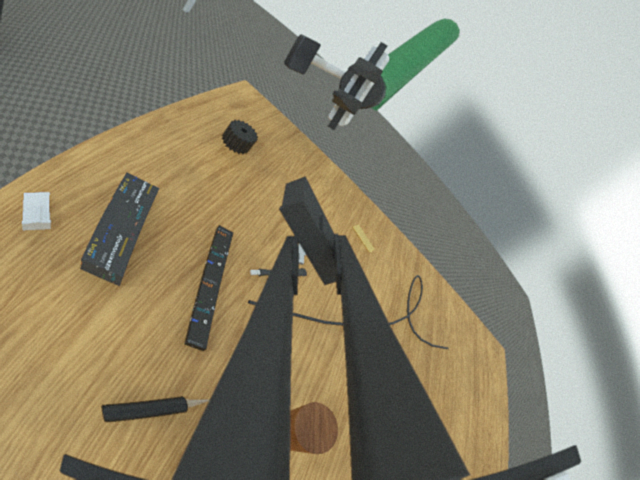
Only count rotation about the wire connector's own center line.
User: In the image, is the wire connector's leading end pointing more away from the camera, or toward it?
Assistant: away
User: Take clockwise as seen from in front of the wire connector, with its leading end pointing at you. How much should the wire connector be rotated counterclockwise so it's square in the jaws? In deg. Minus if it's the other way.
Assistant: 23
